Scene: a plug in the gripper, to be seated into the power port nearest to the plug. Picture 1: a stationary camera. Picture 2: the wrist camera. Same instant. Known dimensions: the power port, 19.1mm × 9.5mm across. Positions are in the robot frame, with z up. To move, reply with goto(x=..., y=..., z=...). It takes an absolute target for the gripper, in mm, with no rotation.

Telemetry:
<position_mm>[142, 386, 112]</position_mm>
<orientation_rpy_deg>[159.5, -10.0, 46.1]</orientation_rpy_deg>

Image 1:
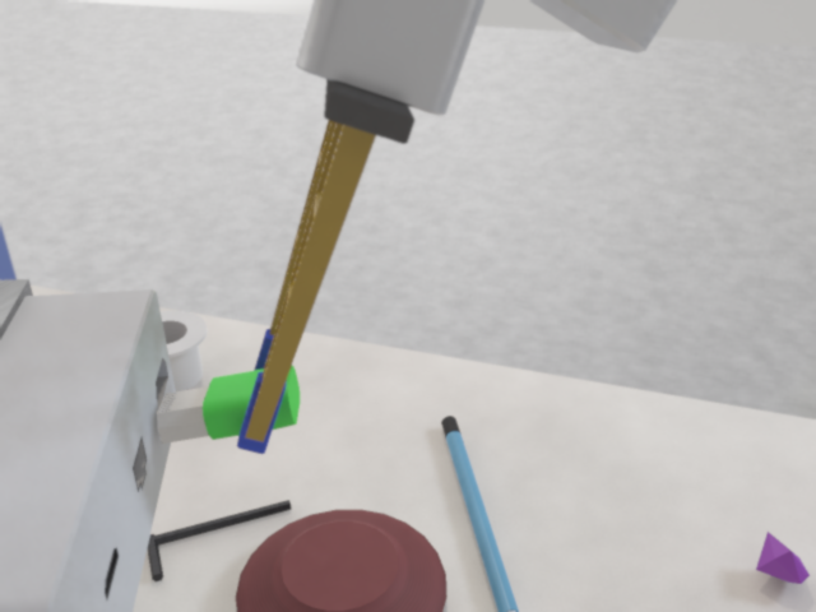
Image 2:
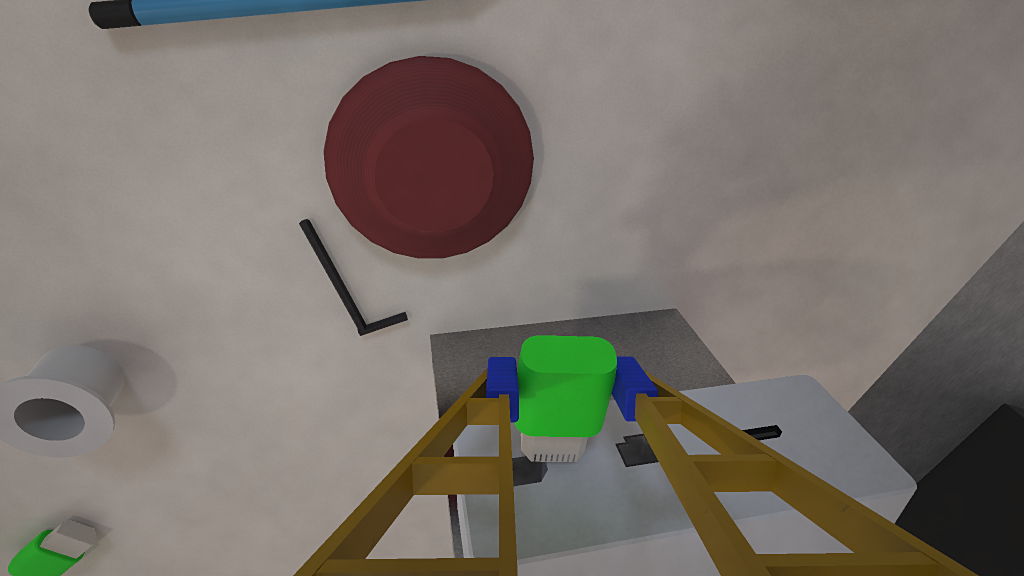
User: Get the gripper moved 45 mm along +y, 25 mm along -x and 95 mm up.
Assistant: goto(x=117, y=431, z=207)
